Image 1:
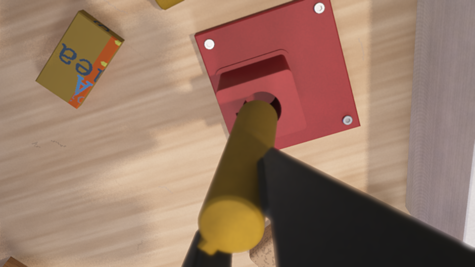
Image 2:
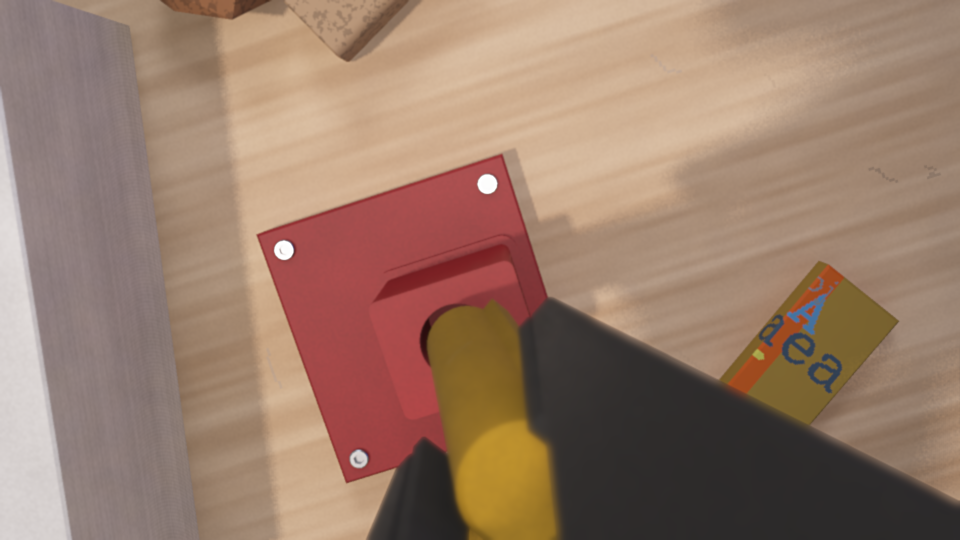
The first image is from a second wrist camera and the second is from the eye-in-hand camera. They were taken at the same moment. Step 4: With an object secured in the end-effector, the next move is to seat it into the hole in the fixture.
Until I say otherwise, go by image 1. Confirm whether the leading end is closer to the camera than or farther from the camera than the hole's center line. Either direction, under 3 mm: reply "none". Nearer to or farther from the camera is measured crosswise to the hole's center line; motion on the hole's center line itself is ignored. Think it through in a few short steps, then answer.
Image 1: leading end at (257, 118), hole at (261, 110)
Image 2: leading end at (466, 344), hole at (458, 341)
Let g be the gap along the axis, d the offset away from image 1's camera, and s the offset to the right in image 1
s ≈ -2.0 mm
In image 1 it looks 2.9 mm out along the axis: 0.32 g + 0.95 d + 0.02 s = 2.9
In image 2 it looks 0.3 mm out along the axis: 0.22 g - 0.95 d + 0.23 s = 0.3
Solving: g = 6.9 mm, d = 0.8 mm
Answer: none

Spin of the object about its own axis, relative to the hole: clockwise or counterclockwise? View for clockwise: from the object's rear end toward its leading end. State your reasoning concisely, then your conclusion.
Across its leading end, its midline runs from (243, 107) to (270, 129)
Matched to the hole, that would run from (252, 102) to (262, 134)
So it's rolled about 32° counterclockwise
Answer: counterclockwise
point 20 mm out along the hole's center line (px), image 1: (263, 128)
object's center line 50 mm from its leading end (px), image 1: (242, 178)
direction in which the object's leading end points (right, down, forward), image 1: [0.13, -0.36, 0.92]
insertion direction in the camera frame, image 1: [0.02, -0.36, 0.93]
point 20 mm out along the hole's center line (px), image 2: (454, 365)
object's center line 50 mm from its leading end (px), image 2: (497, 422)
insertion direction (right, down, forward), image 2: [0.01, -0.14, 0.99]
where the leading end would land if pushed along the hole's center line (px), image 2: (467, 336)
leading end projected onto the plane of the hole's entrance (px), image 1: (257, 112)

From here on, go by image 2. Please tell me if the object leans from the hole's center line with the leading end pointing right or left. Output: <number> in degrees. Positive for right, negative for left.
-6

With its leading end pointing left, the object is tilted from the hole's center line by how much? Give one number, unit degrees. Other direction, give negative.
6

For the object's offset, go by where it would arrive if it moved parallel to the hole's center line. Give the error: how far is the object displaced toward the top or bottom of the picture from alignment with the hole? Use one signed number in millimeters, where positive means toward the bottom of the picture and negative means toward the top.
-1.0 mm
